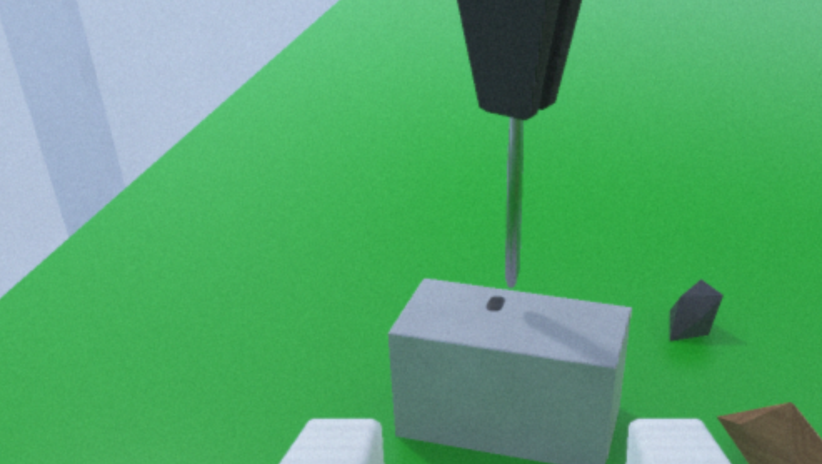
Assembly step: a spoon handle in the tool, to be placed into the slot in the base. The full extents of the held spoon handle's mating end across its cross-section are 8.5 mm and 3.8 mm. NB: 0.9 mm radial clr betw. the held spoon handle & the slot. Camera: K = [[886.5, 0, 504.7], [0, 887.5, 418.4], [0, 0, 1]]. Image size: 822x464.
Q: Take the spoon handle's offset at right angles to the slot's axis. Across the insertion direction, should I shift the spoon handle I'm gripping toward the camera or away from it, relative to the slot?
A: I should shift it away from the camera.
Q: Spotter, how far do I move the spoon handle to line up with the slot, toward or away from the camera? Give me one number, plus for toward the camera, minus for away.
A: -2.2 mm
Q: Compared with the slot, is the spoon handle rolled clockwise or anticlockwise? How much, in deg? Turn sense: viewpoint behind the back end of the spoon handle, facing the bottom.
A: Unclear from this view: somewhere between 7.0 degrees clockwise and 24.0 degrees anticlockwise. I'd look again from closer, or from another side.
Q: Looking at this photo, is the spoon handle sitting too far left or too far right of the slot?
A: It's sitting too far right.
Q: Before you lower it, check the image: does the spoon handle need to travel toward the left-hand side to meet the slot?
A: Yes
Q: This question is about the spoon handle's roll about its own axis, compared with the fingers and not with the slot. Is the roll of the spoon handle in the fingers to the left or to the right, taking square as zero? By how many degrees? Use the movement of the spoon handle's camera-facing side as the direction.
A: Can't tell exactly from this view: somewhere between 8.0 degrees right and 38.0 degrees right. A closer look or another angle would help.
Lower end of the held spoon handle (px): [512, 284]
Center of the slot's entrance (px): [495, 303]
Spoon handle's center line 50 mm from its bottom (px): [516, 132]
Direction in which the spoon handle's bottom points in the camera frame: [-0.02, 0.79, 0.62]
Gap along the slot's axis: 8.7 mm
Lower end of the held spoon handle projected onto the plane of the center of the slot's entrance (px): [511, 307]
